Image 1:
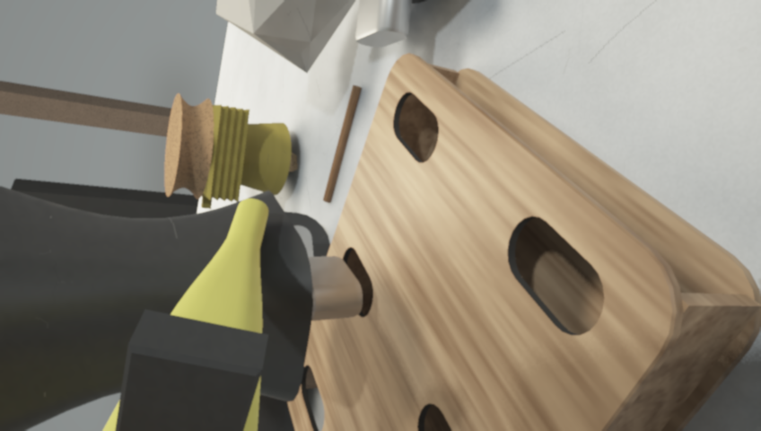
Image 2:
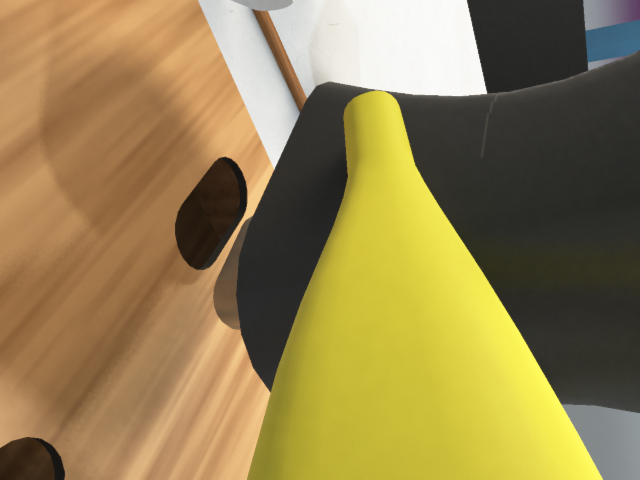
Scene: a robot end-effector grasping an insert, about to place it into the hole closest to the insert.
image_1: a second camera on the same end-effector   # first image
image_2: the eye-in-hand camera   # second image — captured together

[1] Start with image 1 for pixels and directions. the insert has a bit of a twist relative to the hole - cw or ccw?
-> ccw
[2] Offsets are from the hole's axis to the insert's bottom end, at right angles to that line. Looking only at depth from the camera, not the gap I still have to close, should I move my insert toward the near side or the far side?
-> Toward the far side.
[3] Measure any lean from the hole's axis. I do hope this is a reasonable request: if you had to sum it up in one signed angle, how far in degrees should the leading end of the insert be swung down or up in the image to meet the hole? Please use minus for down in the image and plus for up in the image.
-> -5°
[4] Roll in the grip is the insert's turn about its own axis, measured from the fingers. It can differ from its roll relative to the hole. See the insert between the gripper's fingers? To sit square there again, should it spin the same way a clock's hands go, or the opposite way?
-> It should spin the same way as a clock's hands, by 8°.
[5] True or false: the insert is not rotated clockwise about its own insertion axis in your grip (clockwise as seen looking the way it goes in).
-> True
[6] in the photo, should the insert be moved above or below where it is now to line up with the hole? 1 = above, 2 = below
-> 1
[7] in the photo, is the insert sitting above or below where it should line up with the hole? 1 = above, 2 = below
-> 2
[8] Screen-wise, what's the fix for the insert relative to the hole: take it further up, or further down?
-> Take it further up on the screen.
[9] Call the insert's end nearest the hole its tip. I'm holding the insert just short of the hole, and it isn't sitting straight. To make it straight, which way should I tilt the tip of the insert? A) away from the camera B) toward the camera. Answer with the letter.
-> A
